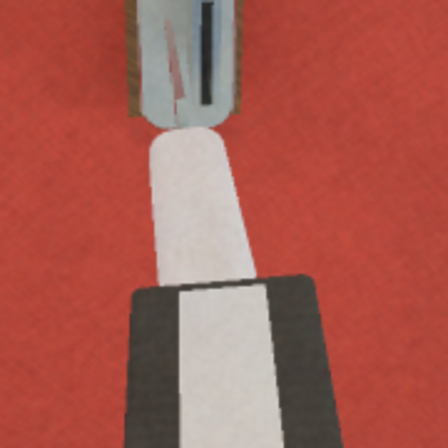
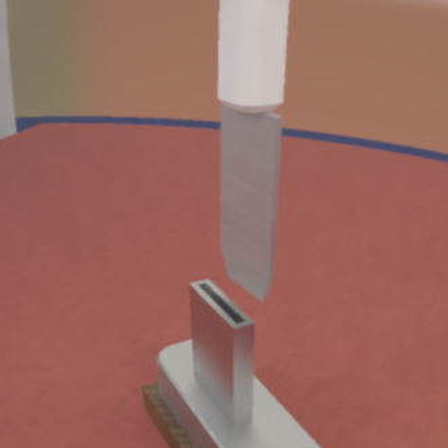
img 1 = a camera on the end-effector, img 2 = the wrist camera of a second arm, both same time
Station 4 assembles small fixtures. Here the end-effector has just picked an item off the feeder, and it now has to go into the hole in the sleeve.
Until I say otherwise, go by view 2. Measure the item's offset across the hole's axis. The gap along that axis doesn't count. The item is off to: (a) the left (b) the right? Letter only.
b

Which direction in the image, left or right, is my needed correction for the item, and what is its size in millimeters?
Left, 6.9 mm

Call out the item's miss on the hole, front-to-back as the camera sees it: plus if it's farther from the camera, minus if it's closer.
+3.4 mm

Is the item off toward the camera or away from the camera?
away from the camera

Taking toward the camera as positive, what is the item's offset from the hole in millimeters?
-3.4 mm

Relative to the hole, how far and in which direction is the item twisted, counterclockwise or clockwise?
It's twisted 5° counterclockwise.

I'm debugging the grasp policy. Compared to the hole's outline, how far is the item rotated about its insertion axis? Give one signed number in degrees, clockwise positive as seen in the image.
-5°

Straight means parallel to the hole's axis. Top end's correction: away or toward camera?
away

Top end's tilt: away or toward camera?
toward

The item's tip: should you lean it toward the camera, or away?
toward
